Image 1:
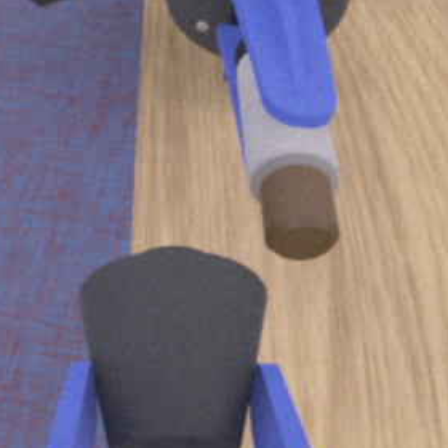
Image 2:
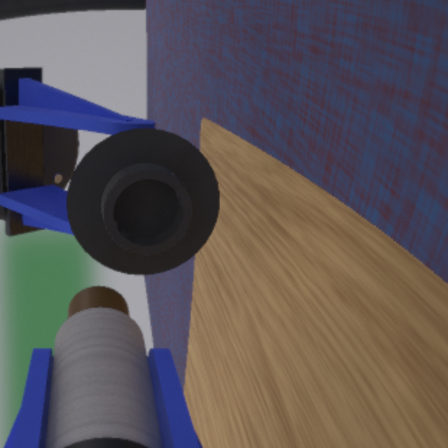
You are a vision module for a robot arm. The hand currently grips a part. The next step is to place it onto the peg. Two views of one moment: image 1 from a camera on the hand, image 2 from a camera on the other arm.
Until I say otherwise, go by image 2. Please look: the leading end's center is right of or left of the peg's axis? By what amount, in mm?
right, 19.6 mm

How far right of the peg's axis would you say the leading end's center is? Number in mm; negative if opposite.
19.6

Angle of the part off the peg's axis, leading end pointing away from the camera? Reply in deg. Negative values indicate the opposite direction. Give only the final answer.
-1

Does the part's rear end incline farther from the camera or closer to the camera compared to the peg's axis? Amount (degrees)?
farther, 1°

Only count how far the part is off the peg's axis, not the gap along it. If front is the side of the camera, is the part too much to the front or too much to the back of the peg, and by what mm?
Too much to the front, 28.4 mm.
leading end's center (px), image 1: (172, 274)
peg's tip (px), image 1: (303, 244)
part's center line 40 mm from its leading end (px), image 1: (174, 422)
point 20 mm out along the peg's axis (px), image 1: (311, 317)
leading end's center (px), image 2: (148, 213)
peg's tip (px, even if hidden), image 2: (98, 309)
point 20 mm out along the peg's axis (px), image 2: (97, 281)
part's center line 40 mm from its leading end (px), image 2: (133, 181)
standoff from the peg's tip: 1.7 mm
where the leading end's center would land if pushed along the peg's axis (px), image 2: (149, 215)
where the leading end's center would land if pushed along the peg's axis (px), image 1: (172, 268)

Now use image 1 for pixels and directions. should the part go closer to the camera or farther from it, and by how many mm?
closer to the camera, 8.9 mm

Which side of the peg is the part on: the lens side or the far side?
the far side
